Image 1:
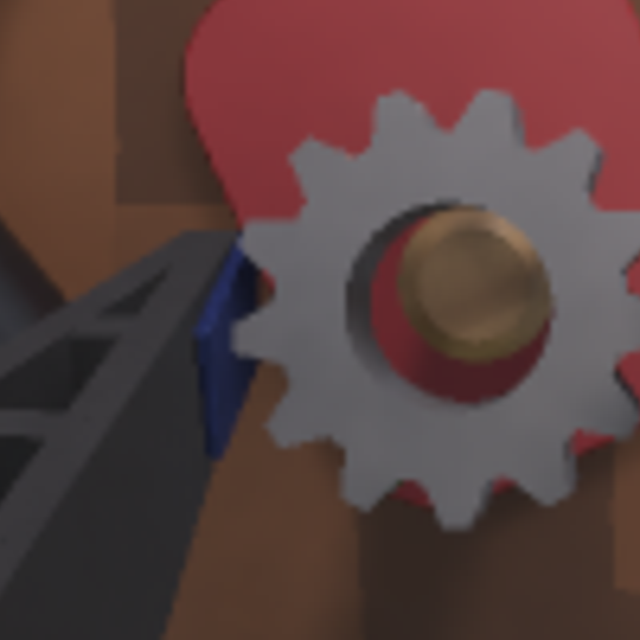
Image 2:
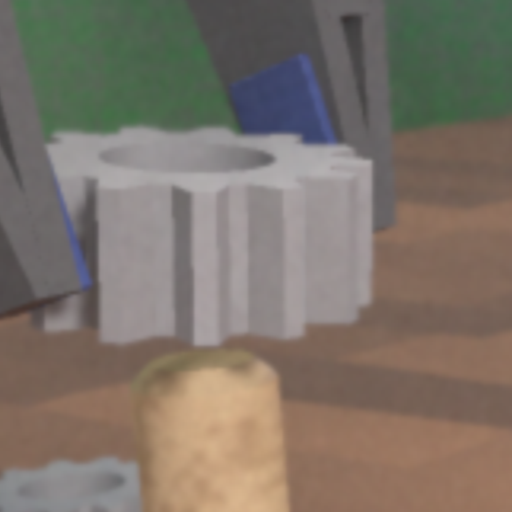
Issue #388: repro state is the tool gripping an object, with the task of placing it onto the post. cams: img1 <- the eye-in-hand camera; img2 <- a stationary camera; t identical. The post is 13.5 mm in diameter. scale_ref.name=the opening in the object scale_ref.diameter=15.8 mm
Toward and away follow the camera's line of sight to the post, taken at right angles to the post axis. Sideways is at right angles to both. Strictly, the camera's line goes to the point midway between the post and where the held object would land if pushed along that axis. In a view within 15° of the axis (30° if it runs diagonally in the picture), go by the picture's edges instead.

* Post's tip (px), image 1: (474, 285)
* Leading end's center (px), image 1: (465, 305)
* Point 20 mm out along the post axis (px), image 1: (451, 311)
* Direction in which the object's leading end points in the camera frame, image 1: [-0.05, 0.07, 1.00]
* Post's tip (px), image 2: (202, 360)
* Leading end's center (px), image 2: (190, 300)
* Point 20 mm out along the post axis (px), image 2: (183, 150)
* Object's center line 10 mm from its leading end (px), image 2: (188, 197)
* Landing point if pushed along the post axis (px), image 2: (195, 358)
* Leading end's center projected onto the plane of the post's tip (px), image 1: (471, 298)
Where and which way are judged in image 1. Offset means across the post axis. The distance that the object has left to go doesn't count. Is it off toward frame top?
No
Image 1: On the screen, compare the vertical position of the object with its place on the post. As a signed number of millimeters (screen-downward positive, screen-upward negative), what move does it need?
-1.1 mm
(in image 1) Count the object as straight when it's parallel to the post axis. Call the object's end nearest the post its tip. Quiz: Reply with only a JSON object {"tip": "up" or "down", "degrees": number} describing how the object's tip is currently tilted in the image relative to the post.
{"tip": "down", "degrees": 6}
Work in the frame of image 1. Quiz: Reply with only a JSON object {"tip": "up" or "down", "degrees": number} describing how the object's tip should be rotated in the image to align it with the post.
{"tip": "up", "degrees": 6}
